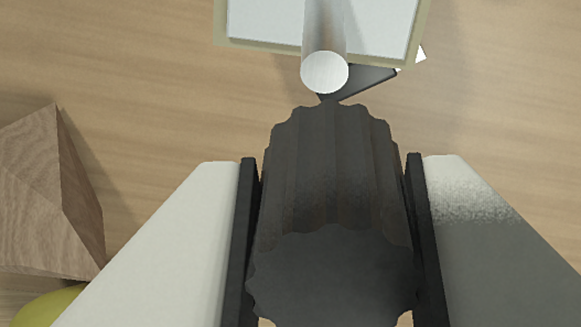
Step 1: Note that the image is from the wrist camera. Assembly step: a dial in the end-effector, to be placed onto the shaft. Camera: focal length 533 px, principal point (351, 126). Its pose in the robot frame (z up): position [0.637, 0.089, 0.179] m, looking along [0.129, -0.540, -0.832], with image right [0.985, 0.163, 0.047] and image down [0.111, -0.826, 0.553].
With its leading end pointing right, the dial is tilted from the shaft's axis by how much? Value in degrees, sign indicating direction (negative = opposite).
0

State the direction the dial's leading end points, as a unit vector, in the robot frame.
[0.00, 0.00, -1.00]

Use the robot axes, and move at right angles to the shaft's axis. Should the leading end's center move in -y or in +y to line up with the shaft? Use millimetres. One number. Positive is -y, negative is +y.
-1

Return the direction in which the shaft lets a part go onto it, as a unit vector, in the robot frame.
[0.00, 0.00, -1.00]

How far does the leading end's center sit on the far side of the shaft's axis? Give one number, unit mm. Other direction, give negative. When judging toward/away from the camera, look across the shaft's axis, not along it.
1

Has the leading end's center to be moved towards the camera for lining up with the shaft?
yes

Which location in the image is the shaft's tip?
(324, 72)

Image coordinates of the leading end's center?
(331, 156)

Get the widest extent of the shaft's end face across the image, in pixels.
48 px

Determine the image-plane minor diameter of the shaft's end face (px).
43 px

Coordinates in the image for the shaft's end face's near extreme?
(323, 50)

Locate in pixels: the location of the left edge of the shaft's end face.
(300, 72)

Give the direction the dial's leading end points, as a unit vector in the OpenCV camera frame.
[-0.05, -0.55, 0.83]

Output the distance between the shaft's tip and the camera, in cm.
7.9 cm

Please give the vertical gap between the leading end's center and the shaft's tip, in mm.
19 mm

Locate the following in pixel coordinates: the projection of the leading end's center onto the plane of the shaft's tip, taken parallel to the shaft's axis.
(329, 81)

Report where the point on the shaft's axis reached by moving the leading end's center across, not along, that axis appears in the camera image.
(325, 146)

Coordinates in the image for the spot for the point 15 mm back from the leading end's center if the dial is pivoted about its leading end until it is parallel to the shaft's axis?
(334, 249)

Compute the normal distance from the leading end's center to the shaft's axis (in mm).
2 mm
